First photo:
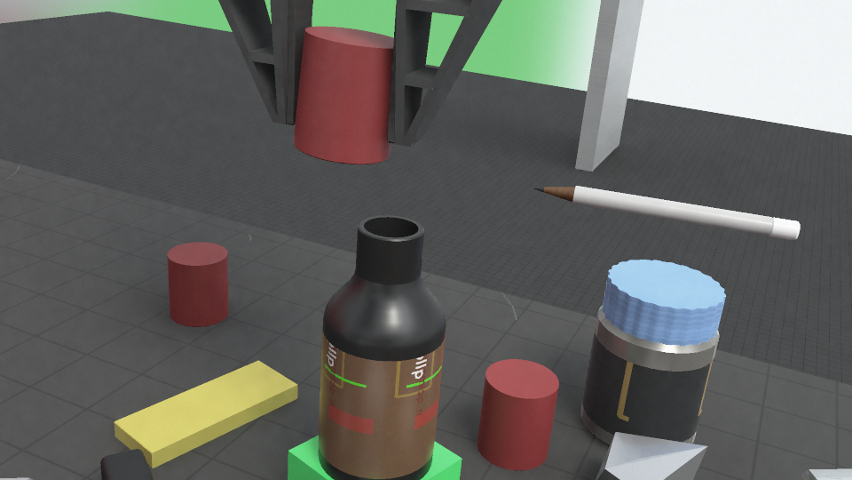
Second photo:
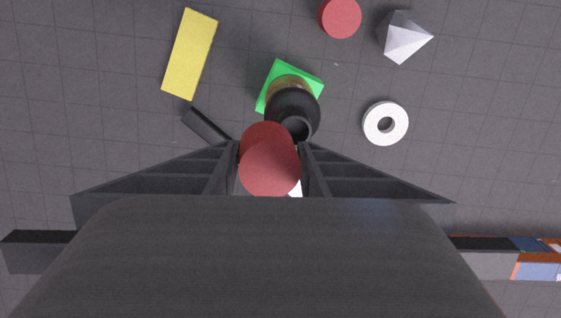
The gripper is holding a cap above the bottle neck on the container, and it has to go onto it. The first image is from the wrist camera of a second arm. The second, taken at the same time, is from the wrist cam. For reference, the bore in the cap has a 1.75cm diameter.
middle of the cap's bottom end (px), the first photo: (341, 149)
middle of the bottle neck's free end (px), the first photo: (391, 227)
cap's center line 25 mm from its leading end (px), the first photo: (355, 39)
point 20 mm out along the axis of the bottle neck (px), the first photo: (396, 144)
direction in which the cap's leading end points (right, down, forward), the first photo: [-0.16, 0.92, 0.37]
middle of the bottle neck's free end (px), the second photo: (295, 132)
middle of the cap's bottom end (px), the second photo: (266, 146)
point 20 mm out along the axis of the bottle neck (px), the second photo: (298, 148)
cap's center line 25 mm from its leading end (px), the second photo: (270, 170)
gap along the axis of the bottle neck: 16.7 mm
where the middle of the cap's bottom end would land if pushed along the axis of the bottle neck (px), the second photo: (266, 132)
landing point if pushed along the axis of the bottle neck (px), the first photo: (338, 217)
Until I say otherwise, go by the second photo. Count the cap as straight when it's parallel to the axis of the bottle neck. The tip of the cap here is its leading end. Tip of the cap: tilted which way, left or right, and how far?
4° to the left
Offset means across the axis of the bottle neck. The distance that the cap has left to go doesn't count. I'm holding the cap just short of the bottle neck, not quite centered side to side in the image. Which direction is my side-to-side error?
Leftward.
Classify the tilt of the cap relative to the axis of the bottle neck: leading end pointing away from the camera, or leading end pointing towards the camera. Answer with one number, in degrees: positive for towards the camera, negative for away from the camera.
-2
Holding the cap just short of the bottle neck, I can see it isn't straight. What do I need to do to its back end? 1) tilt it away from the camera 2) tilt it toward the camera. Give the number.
1
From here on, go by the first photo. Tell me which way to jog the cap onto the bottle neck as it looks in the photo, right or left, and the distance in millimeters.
Right, 12.4 millimeters
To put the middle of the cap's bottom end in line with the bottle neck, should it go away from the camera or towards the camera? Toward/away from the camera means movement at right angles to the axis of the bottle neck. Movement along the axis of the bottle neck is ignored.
towards
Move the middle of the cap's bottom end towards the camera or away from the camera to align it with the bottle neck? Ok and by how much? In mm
towards, 4.3 mm
